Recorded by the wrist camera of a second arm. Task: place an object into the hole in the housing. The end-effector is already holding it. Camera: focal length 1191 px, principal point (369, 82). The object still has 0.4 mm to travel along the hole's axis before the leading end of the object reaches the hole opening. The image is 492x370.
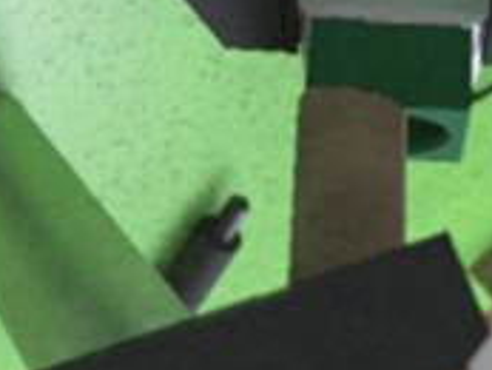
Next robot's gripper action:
Swing the object's rear end 2.3° left, pivoting on its leading end. Roll it 26.4° counterclockwise, as seen from its rear end. Move the object 4.0 mm right and 7.5 mm to the far side. Then push it straight in.

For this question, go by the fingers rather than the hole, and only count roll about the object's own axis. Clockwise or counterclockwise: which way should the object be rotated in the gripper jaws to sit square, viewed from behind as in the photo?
Clockwise

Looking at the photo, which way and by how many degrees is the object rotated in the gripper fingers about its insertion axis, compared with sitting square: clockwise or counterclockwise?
counterclockwise, 13.7°

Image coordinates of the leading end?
(352, 104)

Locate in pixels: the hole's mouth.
(385, 133)

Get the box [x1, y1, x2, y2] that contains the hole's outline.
[327, 115, 444, 151]

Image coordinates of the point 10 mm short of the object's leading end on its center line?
(350, 187)

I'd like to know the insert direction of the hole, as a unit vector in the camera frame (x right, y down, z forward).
[0.06, -0.87, 0.48]

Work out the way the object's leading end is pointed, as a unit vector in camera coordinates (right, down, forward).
[0.02, -0.88, 0.48]

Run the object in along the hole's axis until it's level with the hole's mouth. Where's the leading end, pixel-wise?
(353, 101)

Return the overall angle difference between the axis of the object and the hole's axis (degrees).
2.4
